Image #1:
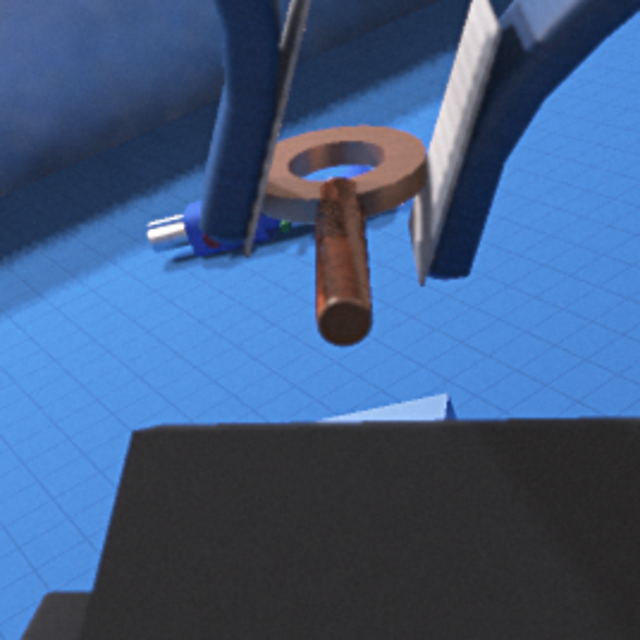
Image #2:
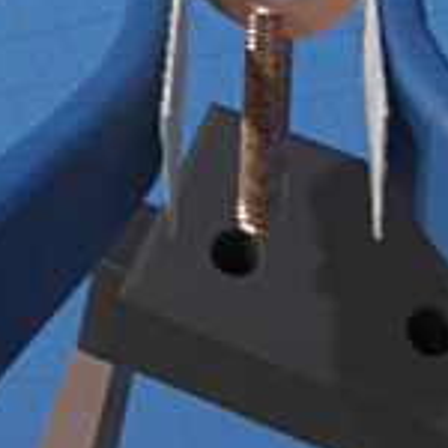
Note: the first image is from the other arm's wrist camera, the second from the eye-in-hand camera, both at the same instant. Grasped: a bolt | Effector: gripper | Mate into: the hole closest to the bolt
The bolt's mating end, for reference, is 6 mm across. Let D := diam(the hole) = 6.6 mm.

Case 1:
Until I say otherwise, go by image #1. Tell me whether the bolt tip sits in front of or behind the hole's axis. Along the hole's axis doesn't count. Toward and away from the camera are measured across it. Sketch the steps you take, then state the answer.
Image #1: tip at [344, 323], hole at [295, 475]
Image #2: tip at [261, 219], hole at [236, 252]
Let g be the gap along the axis, d the offset away from image #1's camera, and s the offset to the right in image #1
s ≈ 2.7 mm
In image #1 it looks 15.8 mm out along the axis: 0.86 g - 0.51 d + 0.01 s = 15.8
In image #2 it looks 4.2 mm out along the axis: 0.43 g + 0.9 d - 0.05 s = 4.2
Solving: g = 16.5 mm, d = -3.1 mm
Answer: In front

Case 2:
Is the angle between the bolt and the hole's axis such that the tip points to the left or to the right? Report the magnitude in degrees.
Right, 4°

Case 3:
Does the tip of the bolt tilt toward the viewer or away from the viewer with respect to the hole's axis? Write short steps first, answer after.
Tip at [344, 323]
50 mm back along its center line: [337, 142]
If it were straight, that would be at [385, 14]
The difference has a component of 111.4 px away from the viewer
At about 5.53 px/mm, that's 111.4 / 5.53 = 20.1 mm
Its back end leans asin(20.1 / 50) = 24° that way, so its tip points toward the viewer
Answer: Toward
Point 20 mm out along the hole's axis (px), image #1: [319, 311]
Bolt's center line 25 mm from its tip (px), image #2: [269, 49]
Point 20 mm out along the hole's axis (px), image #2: [245, 180]
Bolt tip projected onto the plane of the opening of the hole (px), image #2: [253, 277]
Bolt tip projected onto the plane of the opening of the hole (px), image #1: [326, 462]

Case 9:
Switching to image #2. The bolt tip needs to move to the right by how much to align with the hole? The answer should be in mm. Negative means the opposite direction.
-2.6
